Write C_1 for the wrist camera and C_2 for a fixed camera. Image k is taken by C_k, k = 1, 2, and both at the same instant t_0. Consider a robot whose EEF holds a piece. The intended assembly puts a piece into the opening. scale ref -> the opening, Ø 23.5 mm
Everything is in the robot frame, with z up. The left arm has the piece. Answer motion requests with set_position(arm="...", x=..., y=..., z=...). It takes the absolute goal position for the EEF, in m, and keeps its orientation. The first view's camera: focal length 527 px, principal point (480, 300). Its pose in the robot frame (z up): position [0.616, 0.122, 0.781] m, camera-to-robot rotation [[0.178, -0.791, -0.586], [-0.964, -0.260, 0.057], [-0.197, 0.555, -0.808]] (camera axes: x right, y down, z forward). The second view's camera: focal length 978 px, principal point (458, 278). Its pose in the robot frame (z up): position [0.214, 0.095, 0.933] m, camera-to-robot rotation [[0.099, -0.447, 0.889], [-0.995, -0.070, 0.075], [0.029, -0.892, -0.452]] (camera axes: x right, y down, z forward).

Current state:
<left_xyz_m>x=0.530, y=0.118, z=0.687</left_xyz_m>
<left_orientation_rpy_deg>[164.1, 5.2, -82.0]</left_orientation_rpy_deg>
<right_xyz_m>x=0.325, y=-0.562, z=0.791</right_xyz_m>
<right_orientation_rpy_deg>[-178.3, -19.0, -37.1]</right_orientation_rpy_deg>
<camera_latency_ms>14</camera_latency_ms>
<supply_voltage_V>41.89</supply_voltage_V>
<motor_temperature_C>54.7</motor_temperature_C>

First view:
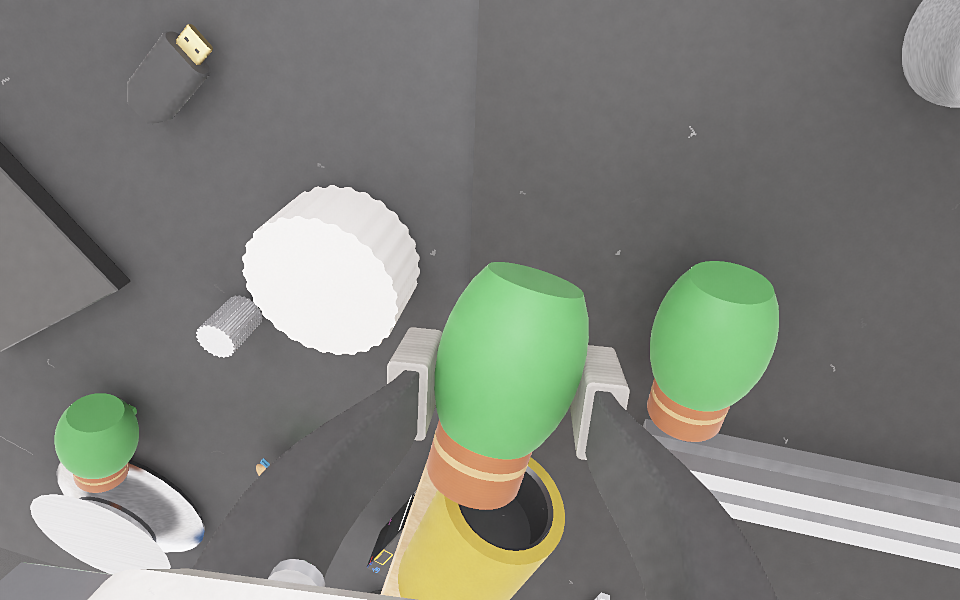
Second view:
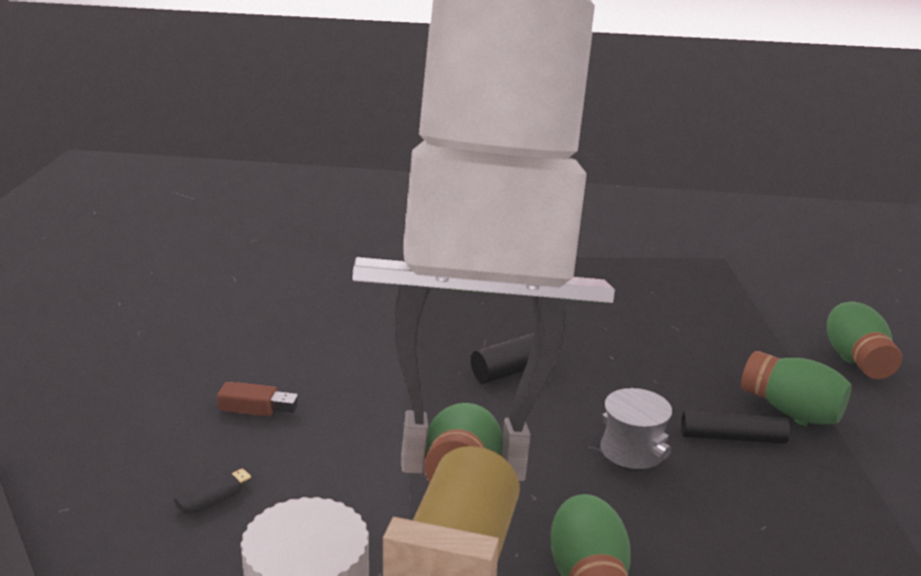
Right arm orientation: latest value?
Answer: [-178.3, -19.0, -37.1]
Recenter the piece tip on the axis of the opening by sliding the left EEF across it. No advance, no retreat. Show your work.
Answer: Now at x=0.530, y=0.118, z=0.687
Move by x=-0.002, y=-0.010, z=-0.001
x: 0.530 - 0.002 = 0.528
y: 0.118 - 0.010 = 0.108
z: 0.687 - 0.001 = 0.686
Answer: set_position(arm="left", x=0.528, y=0.108, z=0.686)
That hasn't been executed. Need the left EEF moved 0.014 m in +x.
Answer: set_position(arm="left", x=0.544, y=0.118, z=0.687)
